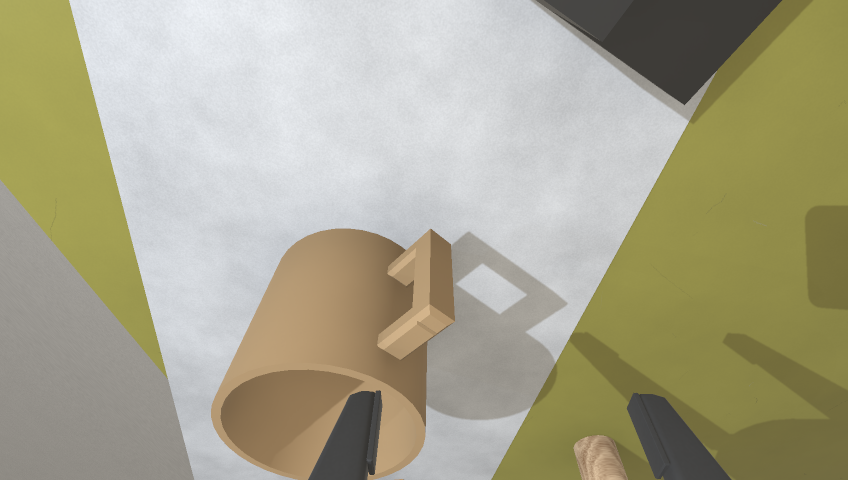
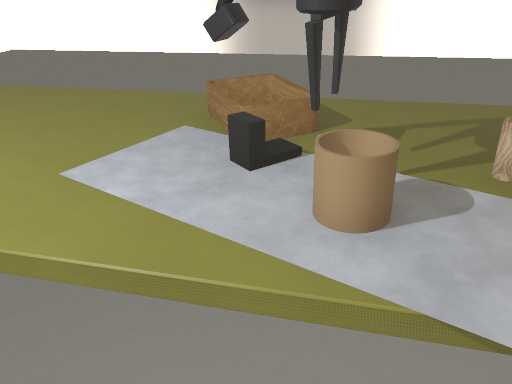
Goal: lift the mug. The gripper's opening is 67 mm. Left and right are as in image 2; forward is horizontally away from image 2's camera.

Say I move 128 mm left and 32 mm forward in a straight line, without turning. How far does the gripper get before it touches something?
All the way
